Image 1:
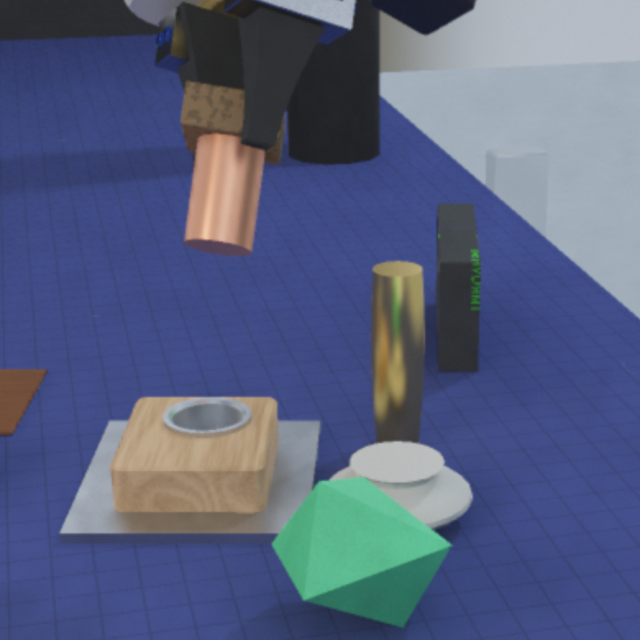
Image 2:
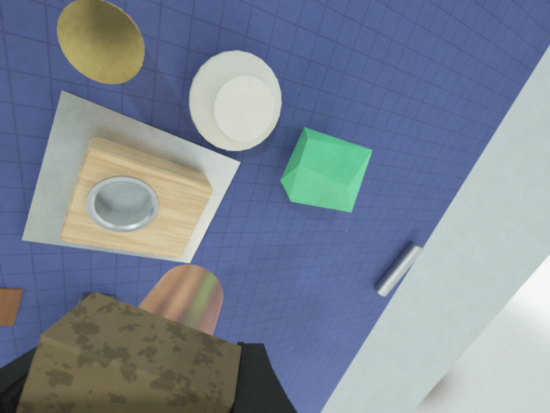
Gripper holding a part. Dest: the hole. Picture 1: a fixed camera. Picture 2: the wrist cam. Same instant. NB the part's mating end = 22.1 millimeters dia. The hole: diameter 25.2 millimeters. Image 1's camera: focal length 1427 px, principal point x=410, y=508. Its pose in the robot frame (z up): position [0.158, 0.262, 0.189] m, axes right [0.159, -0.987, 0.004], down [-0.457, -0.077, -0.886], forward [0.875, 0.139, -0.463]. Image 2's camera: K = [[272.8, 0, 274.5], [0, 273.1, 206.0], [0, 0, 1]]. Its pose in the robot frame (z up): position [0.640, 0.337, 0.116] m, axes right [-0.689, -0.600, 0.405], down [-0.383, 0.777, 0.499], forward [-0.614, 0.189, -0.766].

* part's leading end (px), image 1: x=217, y=247
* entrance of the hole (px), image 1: x=207, y=414
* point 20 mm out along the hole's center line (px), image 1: x=203, y=362
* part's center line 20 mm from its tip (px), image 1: x=226, y=187
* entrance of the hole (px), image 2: x=124, y=206
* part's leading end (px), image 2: x=190, y=295
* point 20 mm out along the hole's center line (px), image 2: x=123, y=228
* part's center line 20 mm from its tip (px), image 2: x=169, y=334
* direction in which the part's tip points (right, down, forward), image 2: [-0.02, -0.20, 0.98]
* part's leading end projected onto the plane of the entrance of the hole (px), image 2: x=168, y=199
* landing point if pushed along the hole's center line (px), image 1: x=229, y=436
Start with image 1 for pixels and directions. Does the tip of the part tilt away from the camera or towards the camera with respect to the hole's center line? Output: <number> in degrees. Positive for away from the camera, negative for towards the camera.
-29
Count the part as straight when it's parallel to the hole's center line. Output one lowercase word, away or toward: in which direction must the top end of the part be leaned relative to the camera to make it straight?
toward
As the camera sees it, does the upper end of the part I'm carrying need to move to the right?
No
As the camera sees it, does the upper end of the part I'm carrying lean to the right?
Yes
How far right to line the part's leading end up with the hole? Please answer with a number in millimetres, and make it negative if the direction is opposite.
-7.2
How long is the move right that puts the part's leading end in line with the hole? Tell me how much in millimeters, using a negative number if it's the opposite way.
-7.2
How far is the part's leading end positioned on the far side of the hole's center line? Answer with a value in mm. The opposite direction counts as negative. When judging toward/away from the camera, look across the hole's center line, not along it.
-19.6
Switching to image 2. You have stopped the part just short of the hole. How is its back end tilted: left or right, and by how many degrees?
Left, 24°
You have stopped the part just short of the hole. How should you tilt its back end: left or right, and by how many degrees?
Right, 24°
